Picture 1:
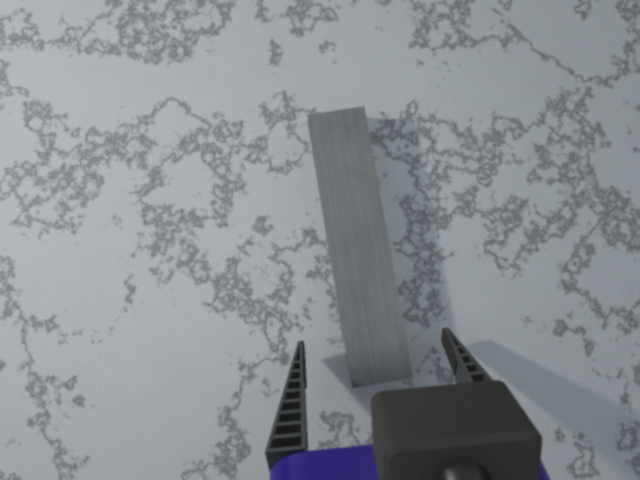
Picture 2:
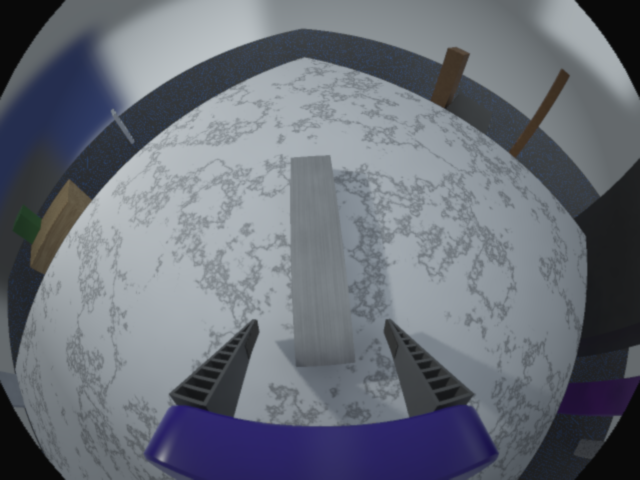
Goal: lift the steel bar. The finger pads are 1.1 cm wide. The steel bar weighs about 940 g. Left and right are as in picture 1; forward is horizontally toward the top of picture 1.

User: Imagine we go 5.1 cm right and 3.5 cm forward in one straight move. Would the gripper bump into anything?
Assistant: Yes
